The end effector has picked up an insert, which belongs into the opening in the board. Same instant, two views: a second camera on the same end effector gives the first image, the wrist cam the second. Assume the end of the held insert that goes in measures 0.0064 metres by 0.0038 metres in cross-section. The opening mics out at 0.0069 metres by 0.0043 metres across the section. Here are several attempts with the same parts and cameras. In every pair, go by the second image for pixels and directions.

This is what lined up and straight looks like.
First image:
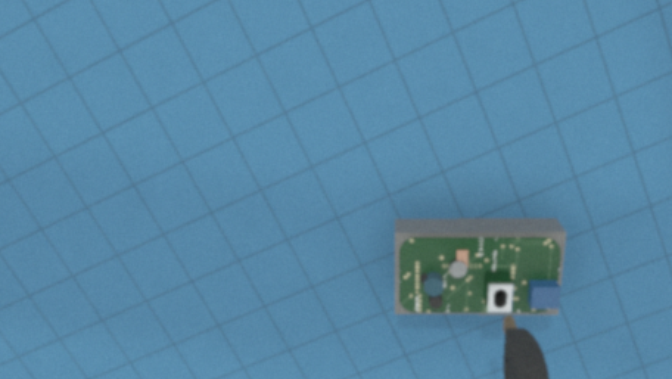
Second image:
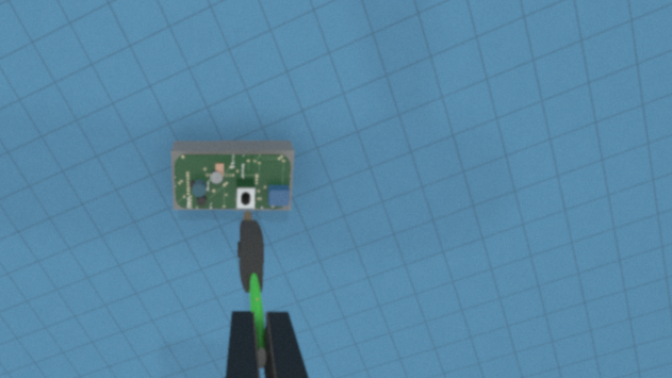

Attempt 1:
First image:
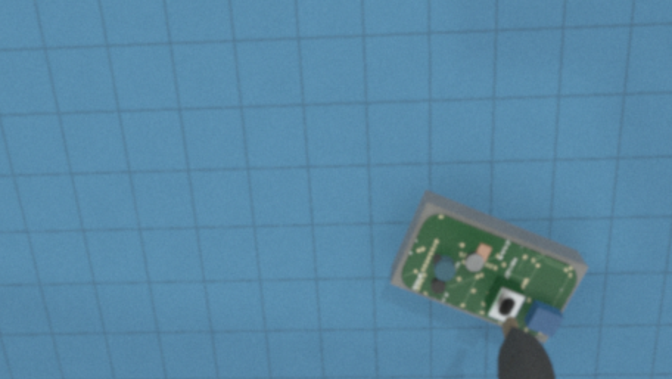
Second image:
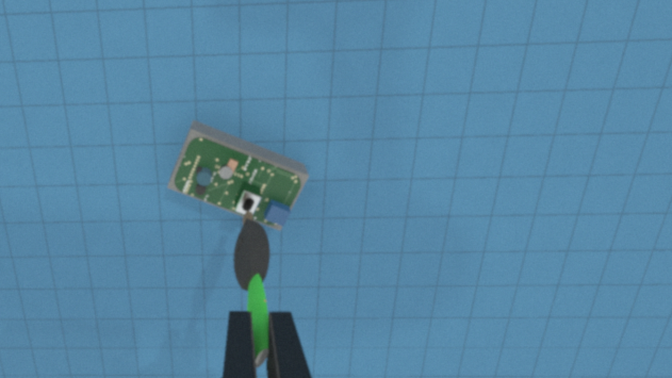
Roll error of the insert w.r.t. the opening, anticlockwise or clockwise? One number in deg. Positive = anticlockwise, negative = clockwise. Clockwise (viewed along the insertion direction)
0

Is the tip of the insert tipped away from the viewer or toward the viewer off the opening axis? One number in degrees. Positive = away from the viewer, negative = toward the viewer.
0

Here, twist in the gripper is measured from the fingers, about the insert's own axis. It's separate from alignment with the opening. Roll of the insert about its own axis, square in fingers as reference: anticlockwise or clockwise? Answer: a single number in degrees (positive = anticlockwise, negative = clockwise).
-23

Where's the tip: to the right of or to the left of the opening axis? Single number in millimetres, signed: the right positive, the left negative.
-0.9
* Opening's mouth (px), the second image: (248, 204)
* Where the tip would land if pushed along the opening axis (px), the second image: (246, 207)

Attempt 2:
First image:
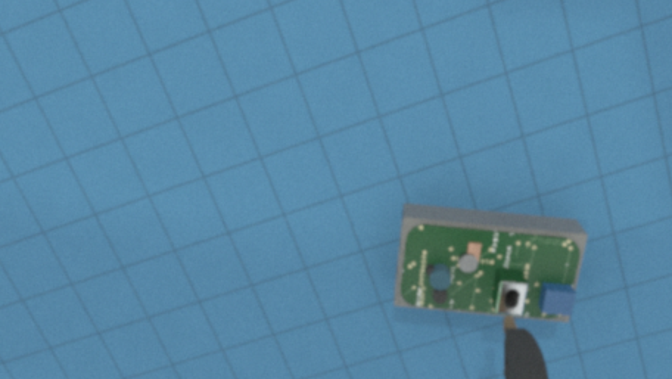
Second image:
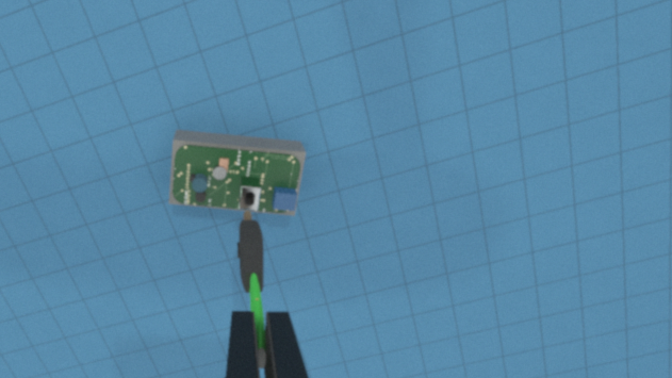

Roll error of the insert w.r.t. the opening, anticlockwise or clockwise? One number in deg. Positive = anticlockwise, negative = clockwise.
8

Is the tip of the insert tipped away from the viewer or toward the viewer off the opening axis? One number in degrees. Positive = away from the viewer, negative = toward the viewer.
0

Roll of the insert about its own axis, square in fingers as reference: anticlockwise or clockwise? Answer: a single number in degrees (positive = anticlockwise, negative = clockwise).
2

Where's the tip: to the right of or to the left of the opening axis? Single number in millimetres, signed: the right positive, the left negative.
-1.9
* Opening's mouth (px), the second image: (249, 198)
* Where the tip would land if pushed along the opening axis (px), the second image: (247, 214)

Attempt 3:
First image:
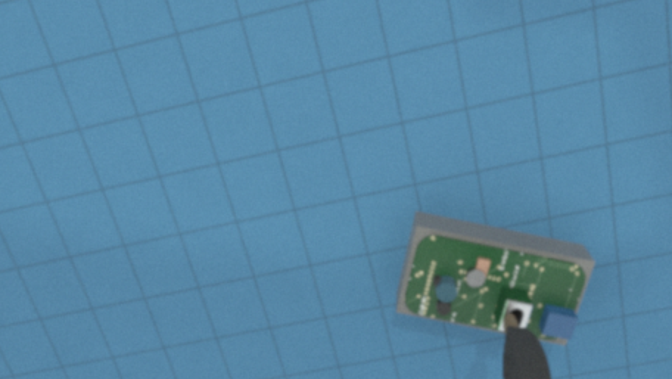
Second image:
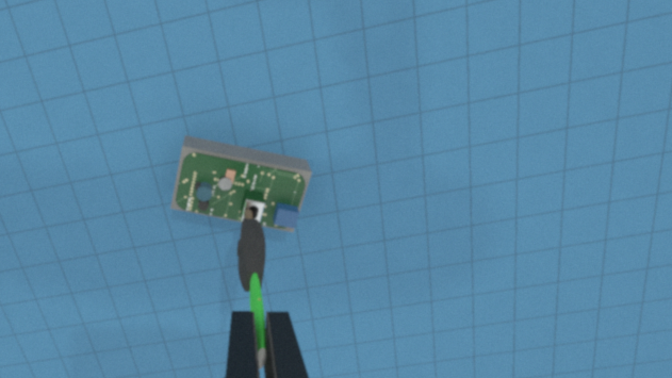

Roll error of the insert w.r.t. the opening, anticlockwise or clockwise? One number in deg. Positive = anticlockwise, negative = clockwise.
7

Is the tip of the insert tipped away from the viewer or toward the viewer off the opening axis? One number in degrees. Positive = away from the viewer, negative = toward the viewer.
0

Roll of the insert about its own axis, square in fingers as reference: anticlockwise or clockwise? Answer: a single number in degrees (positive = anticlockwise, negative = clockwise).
-5

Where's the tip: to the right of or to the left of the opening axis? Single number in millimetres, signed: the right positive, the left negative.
-2.5
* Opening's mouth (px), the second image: (252, 212)
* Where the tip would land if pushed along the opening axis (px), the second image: (247, 213)

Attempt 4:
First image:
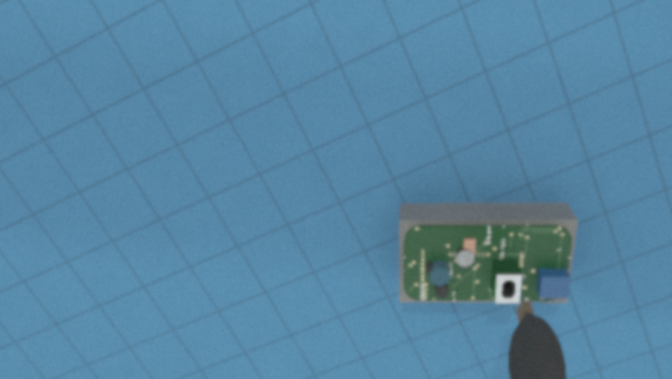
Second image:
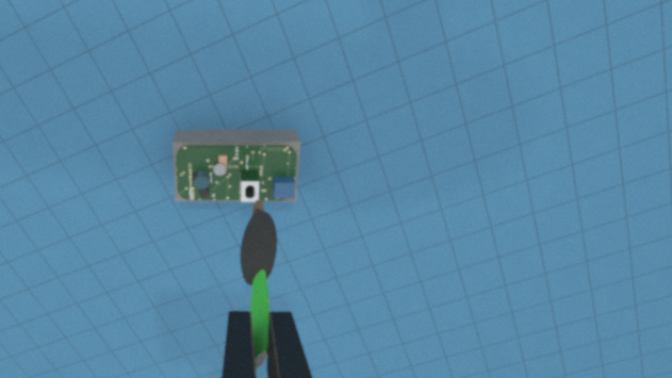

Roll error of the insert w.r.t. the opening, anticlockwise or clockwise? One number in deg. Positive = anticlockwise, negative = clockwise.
-24

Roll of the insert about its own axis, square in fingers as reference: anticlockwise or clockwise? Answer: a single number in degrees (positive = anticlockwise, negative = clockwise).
-24

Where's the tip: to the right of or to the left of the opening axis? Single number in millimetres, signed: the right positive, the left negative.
3.0
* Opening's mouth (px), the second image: (250, 192)
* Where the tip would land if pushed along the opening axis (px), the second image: (256, 189)
